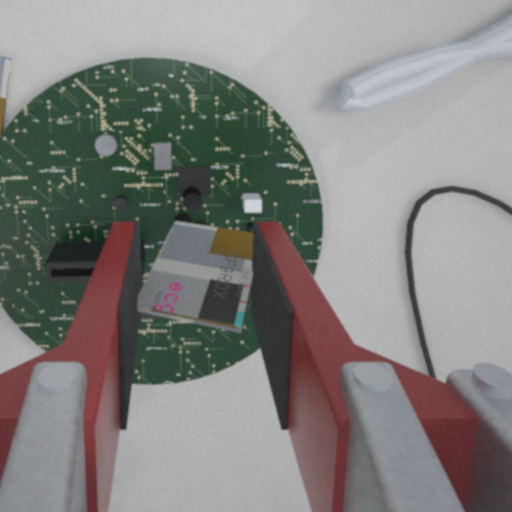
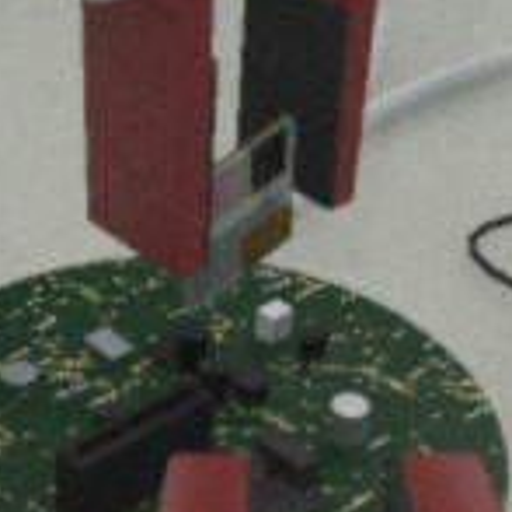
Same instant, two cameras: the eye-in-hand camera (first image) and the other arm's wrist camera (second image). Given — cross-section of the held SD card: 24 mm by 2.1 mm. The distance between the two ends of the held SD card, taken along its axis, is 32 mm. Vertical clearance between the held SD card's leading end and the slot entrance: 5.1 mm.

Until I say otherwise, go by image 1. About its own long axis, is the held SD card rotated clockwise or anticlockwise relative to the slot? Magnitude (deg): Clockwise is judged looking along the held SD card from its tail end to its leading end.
1 degree clockwise
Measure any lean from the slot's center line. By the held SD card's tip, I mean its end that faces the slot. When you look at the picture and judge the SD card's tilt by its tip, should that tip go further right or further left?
The tip should go further left.
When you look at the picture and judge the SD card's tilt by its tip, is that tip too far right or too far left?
The tip is too far right.
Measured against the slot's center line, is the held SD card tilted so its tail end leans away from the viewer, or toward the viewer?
away
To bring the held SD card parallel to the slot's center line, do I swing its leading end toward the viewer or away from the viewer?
away
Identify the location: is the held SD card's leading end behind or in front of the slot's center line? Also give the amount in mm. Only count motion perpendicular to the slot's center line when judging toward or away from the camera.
18.6 mm in front
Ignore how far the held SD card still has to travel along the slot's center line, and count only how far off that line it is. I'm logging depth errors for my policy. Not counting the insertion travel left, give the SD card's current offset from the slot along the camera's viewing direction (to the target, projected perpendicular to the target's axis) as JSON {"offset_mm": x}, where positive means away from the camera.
{"offset_mm": -18.6}
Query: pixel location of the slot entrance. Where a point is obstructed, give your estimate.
(93, 272)
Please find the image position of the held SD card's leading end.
(217, 230)
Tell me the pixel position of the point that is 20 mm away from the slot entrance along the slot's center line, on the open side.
(80, 312)
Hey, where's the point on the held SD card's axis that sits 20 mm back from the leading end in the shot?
(199, 280)
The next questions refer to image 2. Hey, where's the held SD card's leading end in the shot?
(237, 273)
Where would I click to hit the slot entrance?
(136, 420)
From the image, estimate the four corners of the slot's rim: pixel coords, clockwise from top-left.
(70, 449), (188, 385), (199, 393), (81, 457)
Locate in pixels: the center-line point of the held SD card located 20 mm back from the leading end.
(235, 201)
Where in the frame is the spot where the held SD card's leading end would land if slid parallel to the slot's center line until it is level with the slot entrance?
(235, 297)
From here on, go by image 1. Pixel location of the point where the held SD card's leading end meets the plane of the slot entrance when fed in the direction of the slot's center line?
(216, 222)
